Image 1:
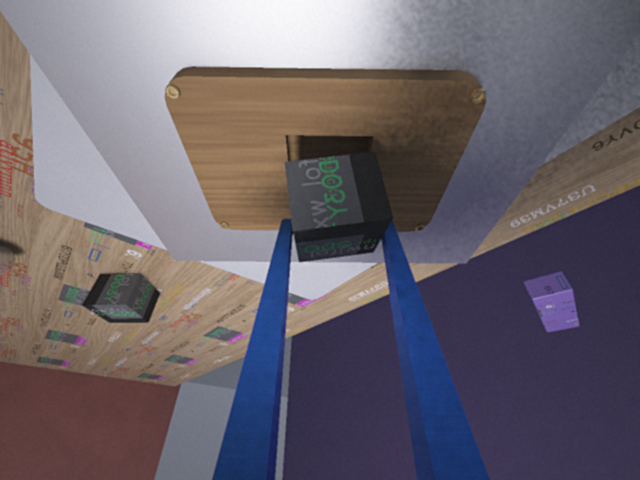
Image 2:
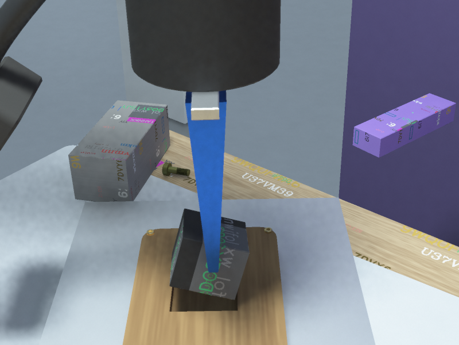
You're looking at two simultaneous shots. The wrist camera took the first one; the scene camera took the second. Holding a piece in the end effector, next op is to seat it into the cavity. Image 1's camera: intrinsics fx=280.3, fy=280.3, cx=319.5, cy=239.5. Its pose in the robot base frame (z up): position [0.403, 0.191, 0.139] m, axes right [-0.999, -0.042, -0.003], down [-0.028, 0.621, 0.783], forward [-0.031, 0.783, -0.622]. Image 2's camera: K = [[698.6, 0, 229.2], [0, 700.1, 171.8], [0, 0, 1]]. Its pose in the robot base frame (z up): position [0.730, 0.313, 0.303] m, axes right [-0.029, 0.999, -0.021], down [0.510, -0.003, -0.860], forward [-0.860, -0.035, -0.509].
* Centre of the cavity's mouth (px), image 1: (328, 171)
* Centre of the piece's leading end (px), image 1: (328, 182)
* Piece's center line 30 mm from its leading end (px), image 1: (338, 237)
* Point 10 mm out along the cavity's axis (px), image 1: (328, 184)
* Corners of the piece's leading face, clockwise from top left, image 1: (285, 161), (373, 151), (360, 197), (292, 205)
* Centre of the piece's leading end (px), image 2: (201, 276)
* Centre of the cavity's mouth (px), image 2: (204, 288)
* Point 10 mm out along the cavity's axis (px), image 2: (203, 276)
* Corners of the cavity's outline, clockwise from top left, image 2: (174, 268), (237, 267), (237, 310), (169, 311)
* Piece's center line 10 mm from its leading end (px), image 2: (206, 262)
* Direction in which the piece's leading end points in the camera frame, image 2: [-0.26, 0.90, 0.36]
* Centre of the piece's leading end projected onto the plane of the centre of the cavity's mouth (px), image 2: (202, 288)
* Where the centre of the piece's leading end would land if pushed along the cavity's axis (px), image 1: (328, 169)
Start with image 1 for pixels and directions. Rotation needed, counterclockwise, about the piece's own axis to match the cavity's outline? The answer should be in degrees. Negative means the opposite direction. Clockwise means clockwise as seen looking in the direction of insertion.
-1
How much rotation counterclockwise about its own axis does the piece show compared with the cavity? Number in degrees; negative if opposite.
1
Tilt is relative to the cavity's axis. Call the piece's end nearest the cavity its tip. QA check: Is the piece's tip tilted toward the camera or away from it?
The tip is tilted 17° toward the camera.
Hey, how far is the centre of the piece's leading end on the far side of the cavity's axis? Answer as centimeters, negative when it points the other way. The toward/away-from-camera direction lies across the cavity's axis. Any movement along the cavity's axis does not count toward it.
-0.1
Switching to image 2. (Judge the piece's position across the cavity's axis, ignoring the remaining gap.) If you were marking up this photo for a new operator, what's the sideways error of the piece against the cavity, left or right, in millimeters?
Left, 1 mm
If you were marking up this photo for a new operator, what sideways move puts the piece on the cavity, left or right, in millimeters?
Right, 1 mm
